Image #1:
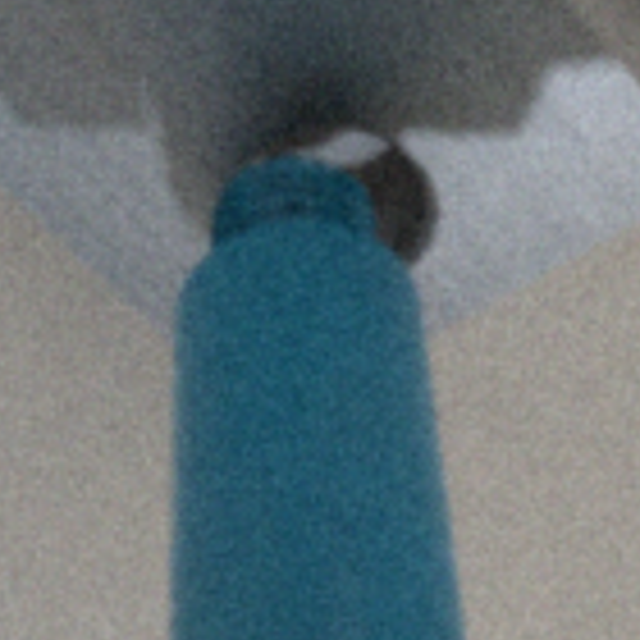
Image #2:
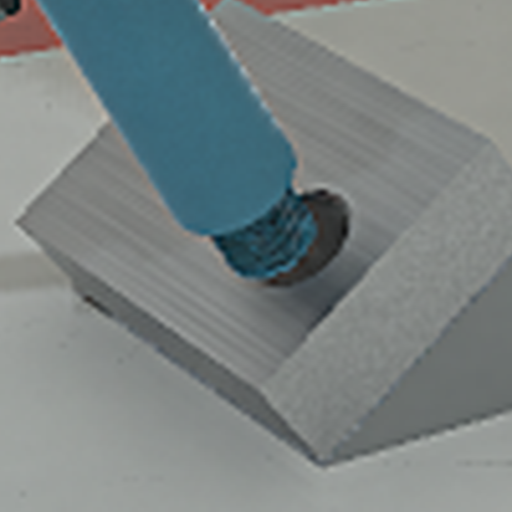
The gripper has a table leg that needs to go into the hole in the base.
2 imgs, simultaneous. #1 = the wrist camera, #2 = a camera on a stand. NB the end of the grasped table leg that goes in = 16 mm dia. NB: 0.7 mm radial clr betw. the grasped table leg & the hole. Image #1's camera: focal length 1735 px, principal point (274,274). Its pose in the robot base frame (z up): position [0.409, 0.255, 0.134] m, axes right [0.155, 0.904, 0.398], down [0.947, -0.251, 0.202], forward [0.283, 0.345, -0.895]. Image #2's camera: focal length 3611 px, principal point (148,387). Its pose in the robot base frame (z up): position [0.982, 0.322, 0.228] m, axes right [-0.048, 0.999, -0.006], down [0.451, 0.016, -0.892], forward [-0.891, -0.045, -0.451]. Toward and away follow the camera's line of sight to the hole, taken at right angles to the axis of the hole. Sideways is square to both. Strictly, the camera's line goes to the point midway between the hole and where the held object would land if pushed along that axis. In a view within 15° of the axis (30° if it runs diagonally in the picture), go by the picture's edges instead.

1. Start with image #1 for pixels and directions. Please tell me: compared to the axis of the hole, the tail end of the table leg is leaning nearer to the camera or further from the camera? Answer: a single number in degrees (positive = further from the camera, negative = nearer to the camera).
-1
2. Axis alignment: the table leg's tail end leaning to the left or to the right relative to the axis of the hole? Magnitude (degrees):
right, 6 deg
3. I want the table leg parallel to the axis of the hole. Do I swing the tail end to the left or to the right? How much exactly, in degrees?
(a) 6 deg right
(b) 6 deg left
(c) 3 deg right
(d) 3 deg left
b
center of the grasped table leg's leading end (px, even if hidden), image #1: (292,221)
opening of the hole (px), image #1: (337,211)
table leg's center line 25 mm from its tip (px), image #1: (302,392)
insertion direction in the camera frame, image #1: [0.08, -0.61, 0.79]
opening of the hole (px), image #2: (298,238)
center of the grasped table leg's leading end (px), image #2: (271,244)
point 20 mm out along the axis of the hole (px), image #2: (236,163)
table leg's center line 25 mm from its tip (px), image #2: (207,142)
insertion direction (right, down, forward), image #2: [0.52, 0.57, 0.64]
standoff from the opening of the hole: 1.4 mm
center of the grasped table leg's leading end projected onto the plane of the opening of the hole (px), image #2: (276,249)
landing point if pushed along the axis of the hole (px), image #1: (293,213)
